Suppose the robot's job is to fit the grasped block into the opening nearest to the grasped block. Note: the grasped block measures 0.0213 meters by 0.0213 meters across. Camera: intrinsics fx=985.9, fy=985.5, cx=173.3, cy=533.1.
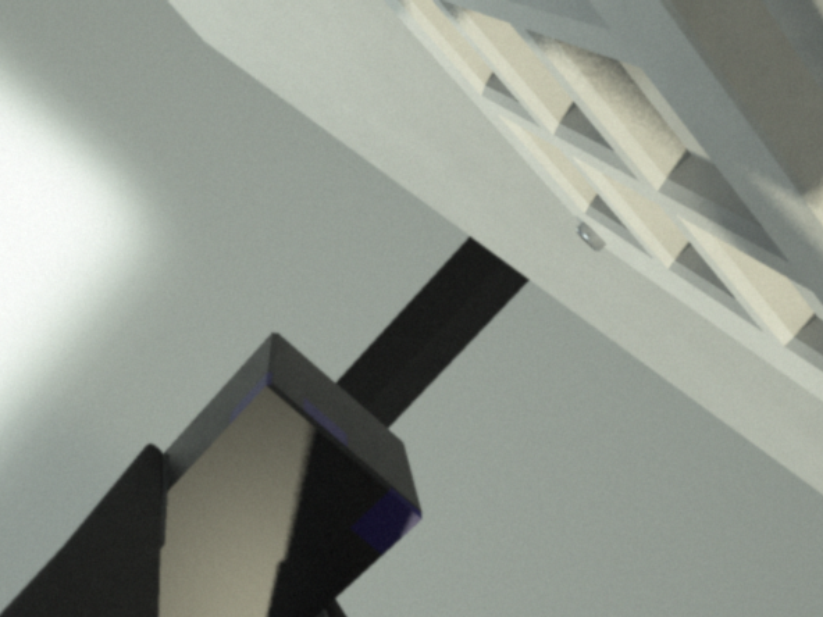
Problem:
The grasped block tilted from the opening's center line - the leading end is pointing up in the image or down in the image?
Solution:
up
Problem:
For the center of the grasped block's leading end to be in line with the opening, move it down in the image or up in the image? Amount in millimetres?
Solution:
1.2 mm down
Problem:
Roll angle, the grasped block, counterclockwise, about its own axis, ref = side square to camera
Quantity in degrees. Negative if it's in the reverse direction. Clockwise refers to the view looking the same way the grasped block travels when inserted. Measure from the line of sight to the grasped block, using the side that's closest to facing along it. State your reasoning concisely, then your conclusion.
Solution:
Across its leading end, its midline runs from (276, 356) to (411, 473)
Square to the camera, that would run from (278, 351) to (412, 480)
So it's rolled about 15° clockwise
Answer: -15
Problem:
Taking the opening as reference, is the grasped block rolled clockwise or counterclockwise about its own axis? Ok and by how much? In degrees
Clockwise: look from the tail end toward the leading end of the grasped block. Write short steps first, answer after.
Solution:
Across its leading end, its midline runs from (276, 356) to (411, 473)
Matched to the opening, that would run from (277, 364) to (407, 464)
So it's rolled about 14° counterclockwise
Answer: 14° counterclockwise
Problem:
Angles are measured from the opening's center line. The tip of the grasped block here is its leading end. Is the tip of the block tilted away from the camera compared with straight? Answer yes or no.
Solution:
no
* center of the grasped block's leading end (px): (345, 416)
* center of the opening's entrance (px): (650, 139)
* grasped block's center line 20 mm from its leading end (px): (226, 537)
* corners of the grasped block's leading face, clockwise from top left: (278, 333), (403, 442), (421, 510), (273, 383)
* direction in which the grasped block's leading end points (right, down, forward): [0.63, -0.66, -0.40]
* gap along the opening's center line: 38.9 mm
